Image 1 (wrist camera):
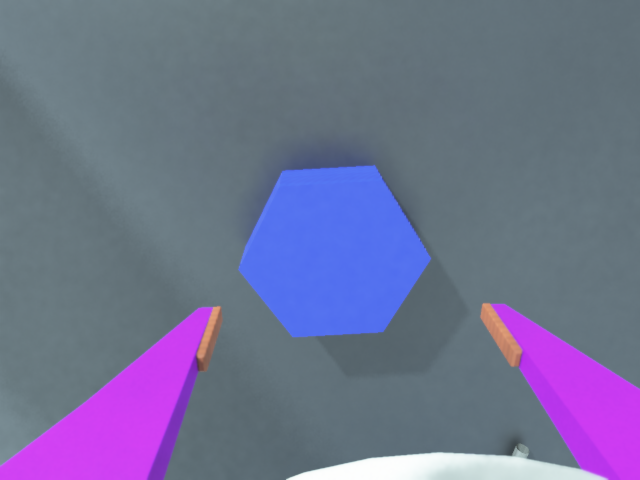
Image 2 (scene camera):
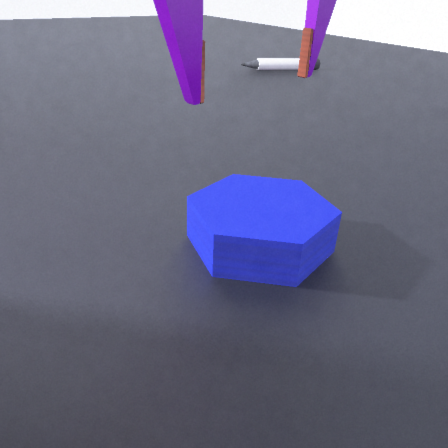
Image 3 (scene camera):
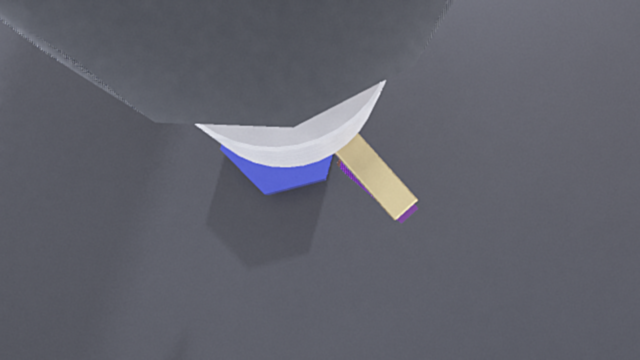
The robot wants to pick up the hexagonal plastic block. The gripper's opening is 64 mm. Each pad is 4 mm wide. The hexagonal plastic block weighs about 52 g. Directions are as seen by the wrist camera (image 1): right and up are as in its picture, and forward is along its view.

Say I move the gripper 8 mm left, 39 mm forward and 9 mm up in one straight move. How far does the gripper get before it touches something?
All the way

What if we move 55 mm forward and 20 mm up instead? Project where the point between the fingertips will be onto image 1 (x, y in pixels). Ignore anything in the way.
[341, 234]

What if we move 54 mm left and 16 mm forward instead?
[156, 302]

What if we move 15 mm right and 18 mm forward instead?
[400, 301]

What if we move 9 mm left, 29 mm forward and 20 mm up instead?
[315, 233]
